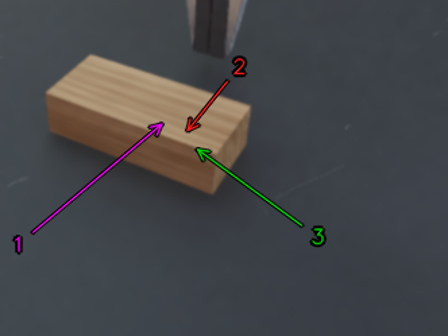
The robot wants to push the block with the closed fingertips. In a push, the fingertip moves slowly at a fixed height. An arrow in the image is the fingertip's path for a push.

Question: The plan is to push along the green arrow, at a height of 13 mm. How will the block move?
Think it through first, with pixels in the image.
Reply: The push goes from (301, 225) to (197, 149).
In the image, it goes mostly left.
The center of mass is at (146, 118). Projected to the push's height, it's at (146, 111).
The push's line passes through the center of mass.
Pushing left, through the center of mass, slides it with almost no turn.
Answer: It slides along with almost no turn.
